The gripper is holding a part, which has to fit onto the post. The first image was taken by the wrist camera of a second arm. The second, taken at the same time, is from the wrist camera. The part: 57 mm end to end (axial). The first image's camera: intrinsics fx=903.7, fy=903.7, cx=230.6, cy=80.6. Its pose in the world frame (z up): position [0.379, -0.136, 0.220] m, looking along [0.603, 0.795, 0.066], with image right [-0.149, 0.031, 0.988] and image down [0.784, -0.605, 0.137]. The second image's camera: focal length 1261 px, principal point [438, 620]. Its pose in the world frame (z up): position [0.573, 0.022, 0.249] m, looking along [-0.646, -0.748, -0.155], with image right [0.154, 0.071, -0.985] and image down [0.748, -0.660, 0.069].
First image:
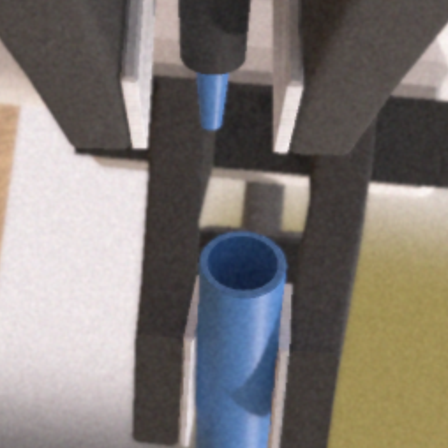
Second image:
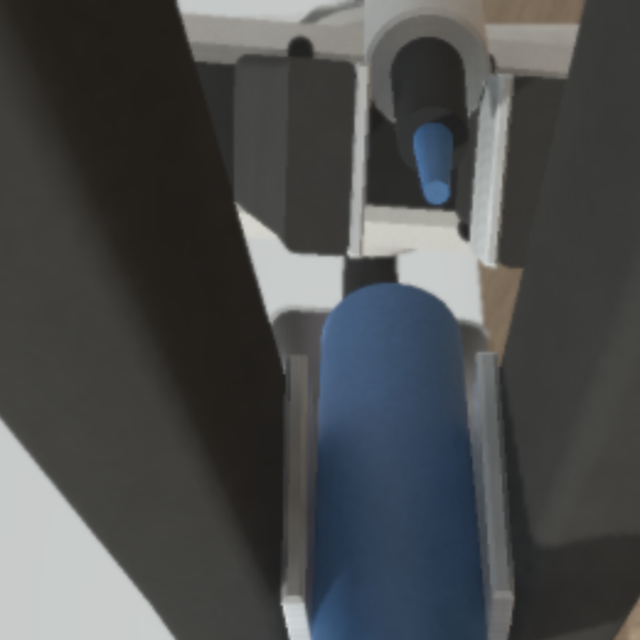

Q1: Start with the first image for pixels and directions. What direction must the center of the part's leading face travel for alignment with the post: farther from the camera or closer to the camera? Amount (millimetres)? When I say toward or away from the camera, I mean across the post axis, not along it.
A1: 0.0 mm

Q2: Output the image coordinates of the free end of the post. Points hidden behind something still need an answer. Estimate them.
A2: [210, 123]

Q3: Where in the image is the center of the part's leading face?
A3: [242, 262]

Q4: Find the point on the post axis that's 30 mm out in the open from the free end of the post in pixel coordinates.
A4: [206, 278]

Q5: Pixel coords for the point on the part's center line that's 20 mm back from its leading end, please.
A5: [237, 347]

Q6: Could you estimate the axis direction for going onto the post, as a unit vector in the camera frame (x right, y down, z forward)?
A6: [0.04, -0.79, -0.61]

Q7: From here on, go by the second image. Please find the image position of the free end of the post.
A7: [436, 192]

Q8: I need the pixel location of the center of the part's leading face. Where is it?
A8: [391, 341]

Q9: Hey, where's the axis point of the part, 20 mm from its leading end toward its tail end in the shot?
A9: [395, 490]

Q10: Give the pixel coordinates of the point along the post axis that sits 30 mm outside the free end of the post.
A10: [450, 368]

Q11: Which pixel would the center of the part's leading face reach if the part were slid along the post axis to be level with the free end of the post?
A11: [387, 190]

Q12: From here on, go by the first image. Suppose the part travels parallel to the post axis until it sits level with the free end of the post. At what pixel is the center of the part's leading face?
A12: [251, 125]
